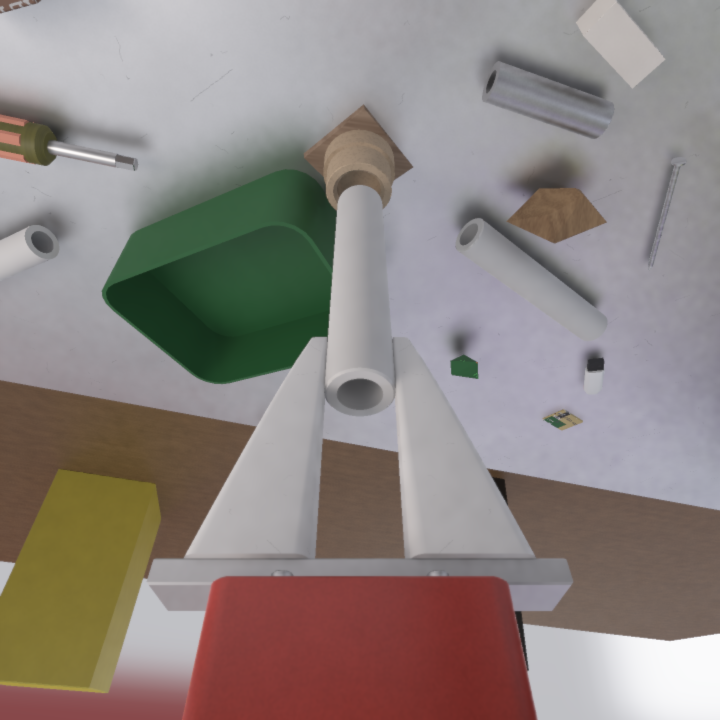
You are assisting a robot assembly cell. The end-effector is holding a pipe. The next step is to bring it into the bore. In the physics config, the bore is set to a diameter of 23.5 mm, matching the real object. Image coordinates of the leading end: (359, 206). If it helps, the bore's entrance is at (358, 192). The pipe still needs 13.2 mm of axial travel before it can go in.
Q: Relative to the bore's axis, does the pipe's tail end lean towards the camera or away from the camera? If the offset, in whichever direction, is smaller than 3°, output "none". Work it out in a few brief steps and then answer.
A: If it were straight, the pipe would be seen about 39° from end-on
It's seen about 26° from end-on
Its tail end leans 39 - 26 = 13° towards the camera, so its leading end points away from the camera
Answer: towards

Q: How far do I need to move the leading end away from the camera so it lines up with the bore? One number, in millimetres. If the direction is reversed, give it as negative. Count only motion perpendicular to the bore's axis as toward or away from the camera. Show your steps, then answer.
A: Leading end at (359, 206), bore at (358, 192)
Gap along the axis ≈ 13.2 mm
Pushed straight in, it lands at (360, 190)
Its miss has a component of 1.9 px towards the camera
Scale that way ≈ 1.58 px/mm
Offset = 1.9 / 1.58 = 1.2 mm
Answer: +1.2
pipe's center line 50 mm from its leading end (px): (359, 259)
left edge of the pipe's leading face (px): (337, 206)
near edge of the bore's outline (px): (359, 173)
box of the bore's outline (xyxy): [336, 173, 380, 210]
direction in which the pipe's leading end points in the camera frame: [0.00, -0.69, 0.72]
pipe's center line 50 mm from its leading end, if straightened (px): (359, 278)
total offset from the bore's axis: 1.4 mm
